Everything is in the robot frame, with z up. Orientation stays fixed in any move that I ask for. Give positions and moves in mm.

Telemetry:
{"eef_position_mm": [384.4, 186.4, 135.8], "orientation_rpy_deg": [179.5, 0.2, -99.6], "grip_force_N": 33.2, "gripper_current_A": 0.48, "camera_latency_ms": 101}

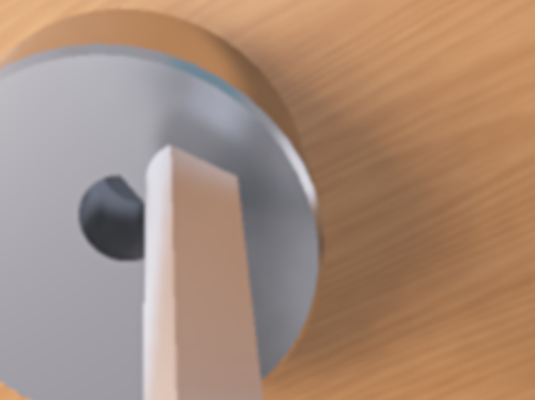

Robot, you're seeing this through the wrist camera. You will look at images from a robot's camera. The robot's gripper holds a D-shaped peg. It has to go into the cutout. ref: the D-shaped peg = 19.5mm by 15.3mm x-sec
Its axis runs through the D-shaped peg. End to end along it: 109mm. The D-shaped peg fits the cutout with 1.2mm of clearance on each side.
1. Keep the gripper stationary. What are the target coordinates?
[384.4, 186.4, 135.8]
